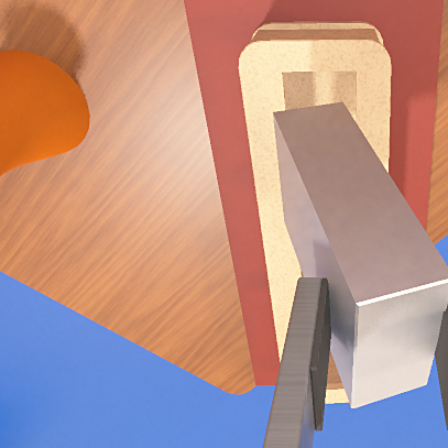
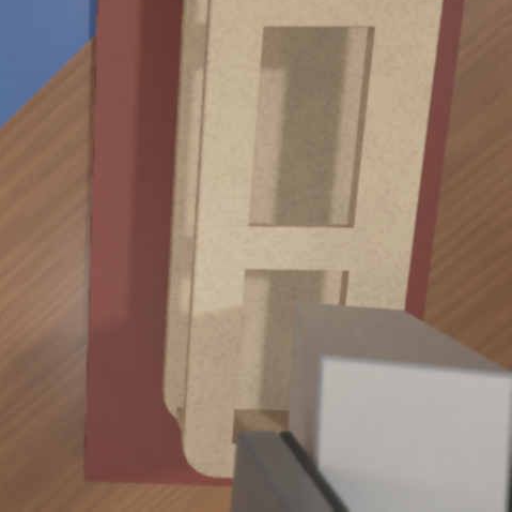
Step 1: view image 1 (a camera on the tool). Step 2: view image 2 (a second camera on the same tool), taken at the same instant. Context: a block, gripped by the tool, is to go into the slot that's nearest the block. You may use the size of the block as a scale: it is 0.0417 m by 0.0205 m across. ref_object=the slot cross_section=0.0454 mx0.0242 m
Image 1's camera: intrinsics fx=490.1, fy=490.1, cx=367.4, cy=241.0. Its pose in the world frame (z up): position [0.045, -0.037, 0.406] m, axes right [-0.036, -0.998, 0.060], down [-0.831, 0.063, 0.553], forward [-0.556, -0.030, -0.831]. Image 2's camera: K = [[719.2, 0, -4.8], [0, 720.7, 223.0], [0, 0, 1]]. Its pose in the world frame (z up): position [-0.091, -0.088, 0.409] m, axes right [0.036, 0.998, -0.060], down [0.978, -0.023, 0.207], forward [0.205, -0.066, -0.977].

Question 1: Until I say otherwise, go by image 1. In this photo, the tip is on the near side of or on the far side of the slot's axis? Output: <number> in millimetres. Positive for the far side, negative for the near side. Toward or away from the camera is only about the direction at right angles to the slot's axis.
0
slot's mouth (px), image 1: [322, 137]
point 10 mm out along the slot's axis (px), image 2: [303, 376]
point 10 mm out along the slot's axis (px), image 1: [321, 148]
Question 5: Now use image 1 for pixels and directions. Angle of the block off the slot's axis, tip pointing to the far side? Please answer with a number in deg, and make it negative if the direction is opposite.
-10
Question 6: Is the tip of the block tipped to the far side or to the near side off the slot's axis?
near side
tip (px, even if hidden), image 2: [341, 403]
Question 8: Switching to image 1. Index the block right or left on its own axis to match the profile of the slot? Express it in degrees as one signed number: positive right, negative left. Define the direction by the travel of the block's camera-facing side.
0
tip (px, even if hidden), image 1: [310, 165]
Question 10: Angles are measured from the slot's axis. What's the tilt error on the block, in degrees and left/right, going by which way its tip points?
18° left
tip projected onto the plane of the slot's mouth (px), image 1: [313, 137]
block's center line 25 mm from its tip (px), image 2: [356, 435]
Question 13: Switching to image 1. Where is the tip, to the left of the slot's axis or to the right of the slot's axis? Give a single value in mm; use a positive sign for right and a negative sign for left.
-3
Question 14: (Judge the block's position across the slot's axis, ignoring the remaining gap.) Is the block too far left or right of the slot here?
left
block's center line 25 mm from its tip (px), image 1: [335, 217]
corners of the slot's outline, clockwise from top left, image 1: [281, 71], [355, 70], [357, 193], [293, 195]
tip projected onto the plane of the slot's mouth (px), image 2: [302, 360]
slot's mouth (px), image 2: [288, 359]
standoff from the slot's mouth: 24 mm
